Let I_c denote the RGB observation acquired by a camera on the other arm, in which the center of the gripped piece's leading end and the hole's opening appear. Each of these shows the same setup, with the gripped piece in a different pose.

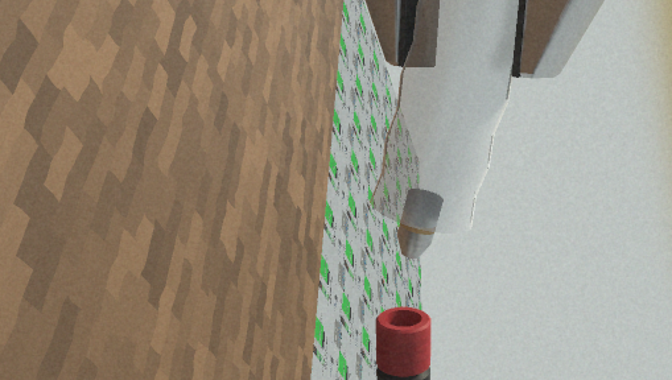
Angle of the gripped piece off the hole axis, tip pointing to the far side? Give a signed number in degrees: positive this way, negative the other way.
0
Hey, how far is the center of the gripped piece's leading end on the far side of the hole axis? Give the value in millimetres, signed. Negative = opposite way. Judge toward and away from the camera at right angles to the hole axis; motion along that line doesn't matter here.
0.4

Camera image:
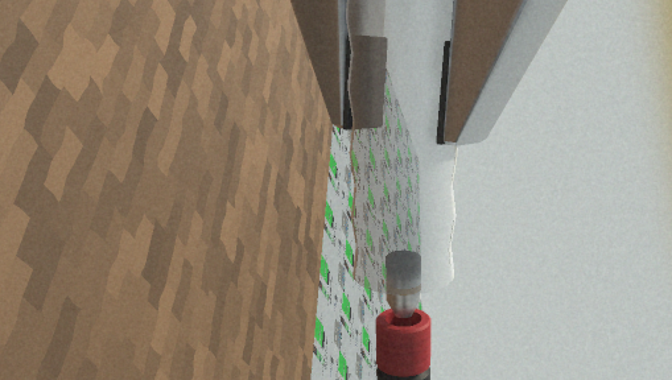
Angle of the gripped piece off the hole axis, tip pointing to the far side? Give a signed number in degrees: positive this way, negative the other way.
0
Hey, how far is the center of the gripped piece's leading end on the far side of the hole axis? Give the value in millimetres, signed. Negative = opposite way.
0.0

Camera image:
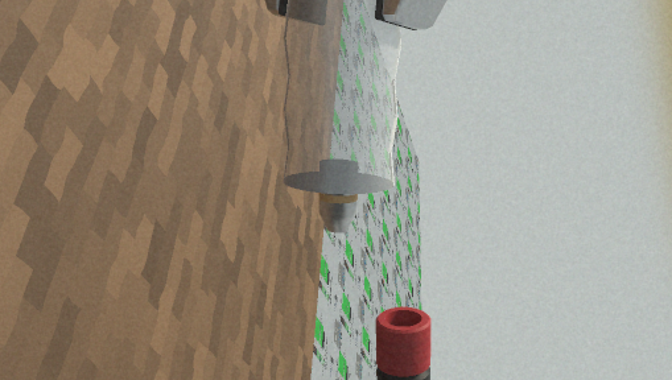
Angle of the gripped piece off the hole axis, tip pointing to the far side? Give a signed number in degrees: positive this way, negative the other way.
-5
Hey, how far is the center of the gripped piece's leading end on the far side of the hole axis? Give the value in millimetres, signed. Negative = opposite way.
-5.3

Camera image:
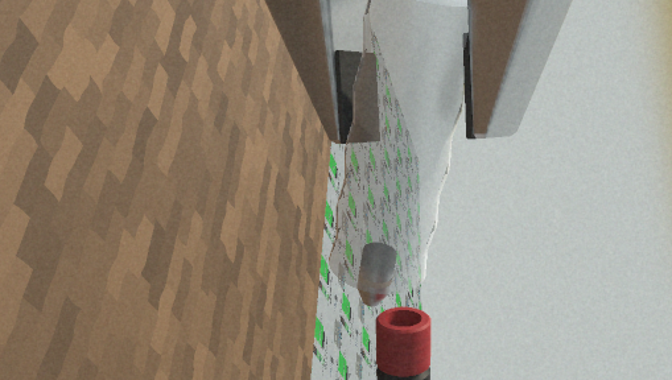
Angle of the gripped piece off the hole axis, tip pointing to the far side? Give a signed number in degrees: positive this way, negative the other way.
9
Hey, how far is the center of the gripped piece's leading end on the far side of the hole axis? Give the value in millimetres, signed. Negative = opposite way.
5.7

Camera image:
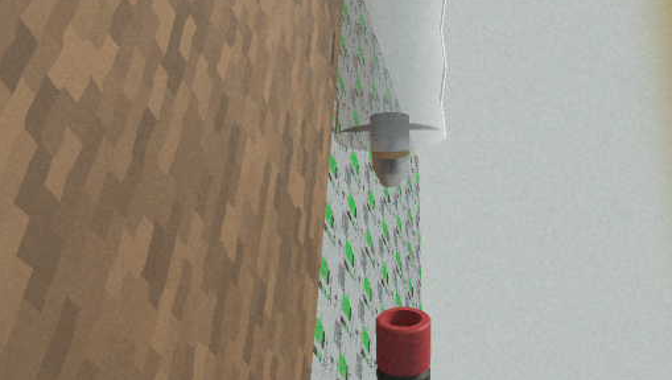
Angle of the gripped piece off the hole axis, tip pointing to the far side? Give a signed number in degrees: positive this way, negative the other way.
2
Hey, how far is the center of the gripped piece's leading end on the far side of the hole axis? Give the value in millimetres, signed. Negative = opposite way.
-3.0

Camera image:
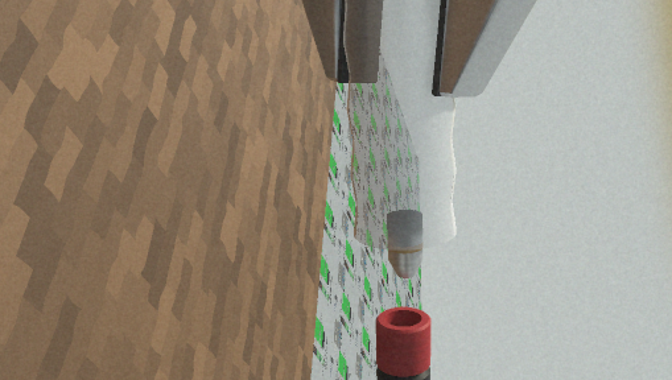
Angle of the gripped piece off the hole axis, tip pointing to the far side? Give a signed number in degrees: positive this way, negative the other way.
-1
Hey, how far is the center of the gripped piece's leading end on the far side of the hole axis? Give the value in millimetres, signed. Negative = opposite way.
1.1

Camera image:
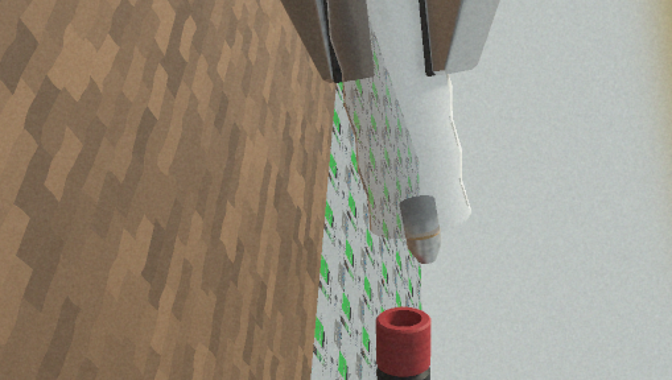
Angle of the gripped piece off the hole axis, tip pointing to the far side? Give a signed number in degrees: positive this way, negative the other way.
1
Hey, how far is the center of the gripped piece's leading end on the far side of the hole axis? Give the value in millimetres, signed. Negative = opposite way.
2.1

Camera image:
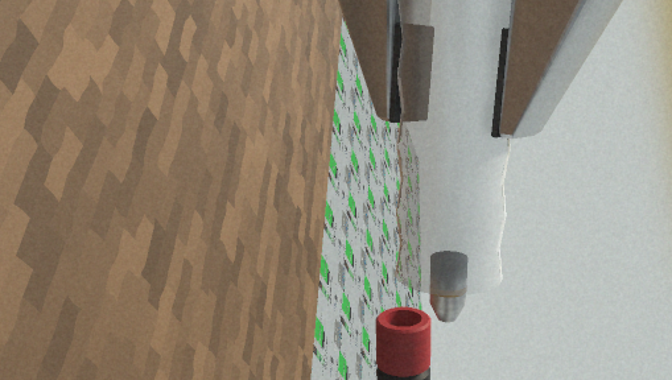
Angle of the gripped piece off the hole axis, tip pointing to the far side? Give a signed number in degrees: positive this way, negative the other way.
-2
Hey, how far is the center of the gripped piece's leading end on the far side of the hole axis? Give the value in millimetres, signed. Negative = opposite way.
-5.6
